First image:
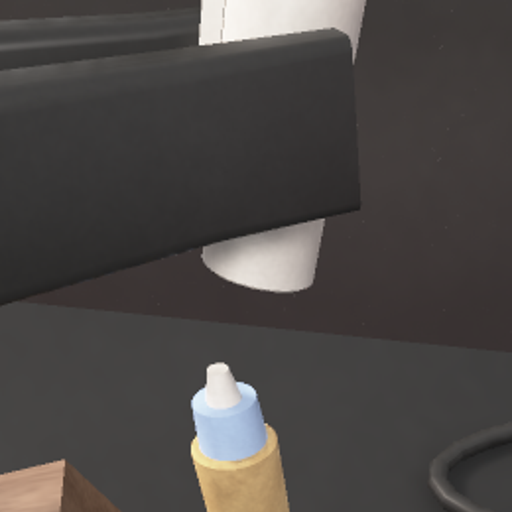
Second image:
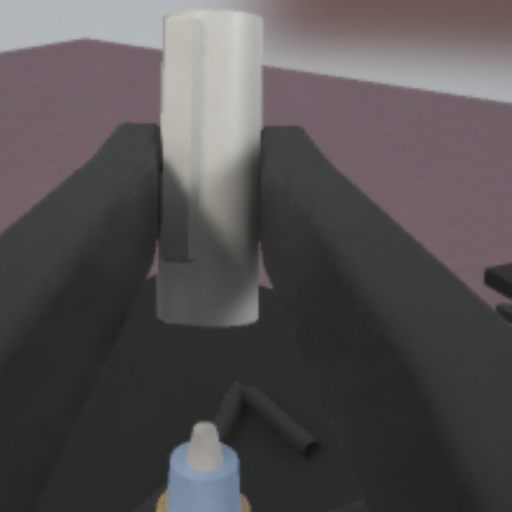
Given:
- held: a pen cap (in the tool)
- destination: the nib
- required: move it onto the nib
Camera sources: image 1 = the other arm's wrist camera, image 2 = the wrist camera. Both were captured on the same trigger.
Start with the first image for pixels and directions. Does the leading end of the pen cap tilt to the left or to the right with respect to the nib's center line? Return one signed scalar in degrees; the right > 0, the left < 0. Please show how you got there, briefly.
Leading end at [258, 270]
20 mm back along its center line: [281, 102]
If it were straight, that would be at [231, 100]
The difference has a component of 50.5 px to the right
At about 8.45 px/mm, that's 50.5 / 8.45 = 6.0 mm
Its rear end leans asin(6.0 / 20) = 17° that way, so its leading end points to the left
=> -17
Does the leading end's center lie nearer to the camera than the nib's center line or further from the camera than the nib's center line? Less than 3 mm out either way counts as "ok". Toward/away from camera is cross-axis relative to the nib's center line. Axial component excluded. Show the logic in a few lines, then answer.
The first image: leading end at [258, 270], nib at [217, 369]
The second image: leading end at [207, 318], nib at [204, 428]
Let g be the gap along the axis, d the offset away from the first image's camera, and s the offset to the right in the first image
s ≈ 8.3 mm
In the first image it looks 11.8 mm out along the axis: 0.88 g + 0.48 d - 0.02 s = 11.8
In the second image it looks 0.0 mm across the axis (right is positive): -0.99 d + 0.14 s = 0.0
Solving: g = 13.0 mm, d = 1.2 mm
=> ok
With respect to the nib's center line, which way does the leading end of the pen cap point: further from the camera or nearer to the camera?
nearer
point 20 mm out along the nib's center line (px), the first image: [186, 228]
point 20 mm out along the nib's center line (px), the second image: [207, 300]
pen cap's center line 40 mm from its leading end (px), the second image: [212, 51]
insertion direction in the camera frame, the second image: [-0.01, 0.97, 0.24]
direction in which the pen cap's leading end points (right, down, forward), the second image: [-0.02, 1.00, -0.06]
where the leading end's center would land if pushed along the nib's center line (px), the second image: [205, 397]
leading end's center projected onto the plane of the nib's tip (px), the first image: [272, 356]
